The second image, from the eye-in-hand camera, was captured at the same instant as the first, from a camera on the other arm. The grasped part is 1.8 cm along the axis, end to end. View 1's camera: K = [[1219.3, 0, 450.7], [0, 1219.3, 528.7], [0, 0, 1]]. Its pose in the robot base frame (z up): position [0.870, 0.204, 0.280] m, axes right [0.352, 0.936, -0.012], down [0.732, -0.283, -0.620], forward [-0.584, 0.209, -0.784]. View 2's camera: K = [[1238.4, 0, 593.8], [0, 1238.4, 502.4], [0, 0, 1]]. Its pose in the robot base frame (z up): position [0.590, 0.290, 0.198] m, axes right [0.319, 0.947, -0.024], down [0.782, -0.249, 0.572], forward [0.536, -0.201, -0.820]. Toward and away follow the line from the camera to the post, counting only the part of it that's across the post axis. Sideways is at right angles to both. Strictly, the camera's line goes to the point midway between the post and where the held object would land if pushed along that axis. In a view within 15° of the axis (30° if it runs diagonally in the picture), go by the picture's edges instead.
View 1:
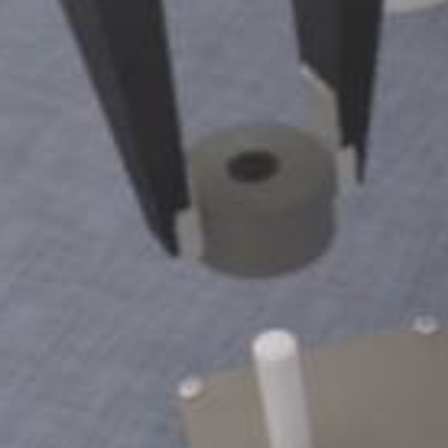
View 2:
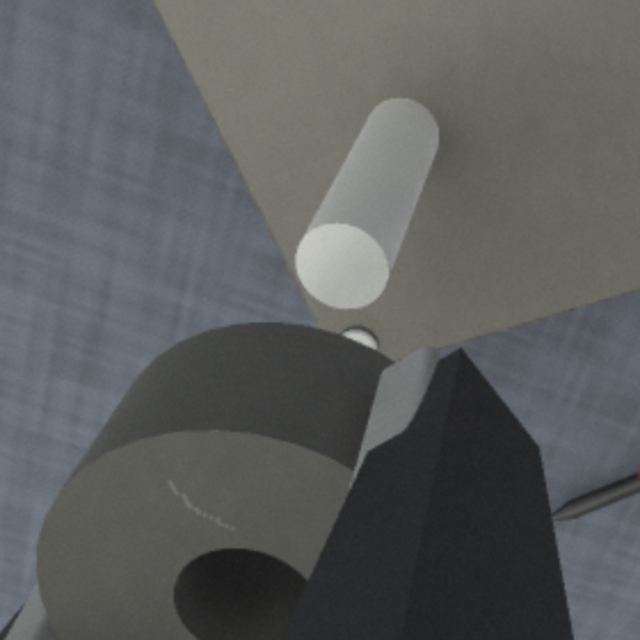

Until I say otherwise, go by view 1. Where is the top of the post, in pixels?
[274, 345]
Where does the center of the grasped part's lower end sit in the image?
[263, 232]
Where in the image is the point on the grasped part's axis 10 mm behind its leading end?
[258, 196]
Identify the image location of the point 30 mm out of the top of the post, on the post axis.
[258, 252]
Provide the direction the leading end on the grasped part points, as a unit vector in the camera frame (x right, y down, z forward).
[0.01, 0.62, 0.78]
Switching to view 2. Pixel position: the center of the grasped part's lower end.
[296, 483]
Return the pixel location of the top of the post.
[342, 267]
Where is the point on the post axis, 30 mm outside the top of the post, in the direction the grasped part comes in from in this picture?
[283, 395]
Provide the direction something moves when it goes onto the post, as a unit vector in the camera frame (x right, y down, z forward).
[0.02, -0.57, 0.82]
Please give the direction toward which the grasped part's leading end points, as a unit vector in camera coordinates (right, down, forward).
[0.02, -0.57, 0.82]
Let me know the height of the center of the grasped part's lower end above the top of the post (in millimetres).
39
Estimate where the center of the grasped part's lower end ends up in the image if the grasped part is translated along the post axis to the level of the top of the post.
[368, 300]
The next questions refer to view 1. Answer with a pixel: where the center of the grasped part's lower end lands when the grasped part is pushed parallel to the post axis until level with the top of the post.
[284, 356]
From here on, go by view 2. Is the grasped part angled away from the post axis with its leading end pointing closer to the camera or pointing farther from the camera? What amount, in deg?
0.0°
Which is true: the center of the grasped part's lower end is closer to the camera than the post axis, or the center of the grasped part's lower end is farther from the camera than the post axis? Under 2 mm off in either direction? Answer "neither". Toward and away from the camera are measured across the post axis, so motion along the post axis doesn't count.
Farther
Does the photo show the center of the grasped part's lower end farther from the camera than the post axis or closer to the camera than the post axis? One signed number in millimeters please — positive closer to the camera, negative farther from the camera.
-3
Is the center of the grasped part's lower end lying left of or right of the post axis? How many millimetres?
4 mm right
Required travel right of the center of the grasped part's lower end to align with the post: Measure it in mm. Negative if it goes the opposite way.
-4
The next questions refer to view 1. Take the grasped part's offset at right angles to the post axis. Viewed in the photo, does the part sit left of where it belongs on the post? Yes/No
No
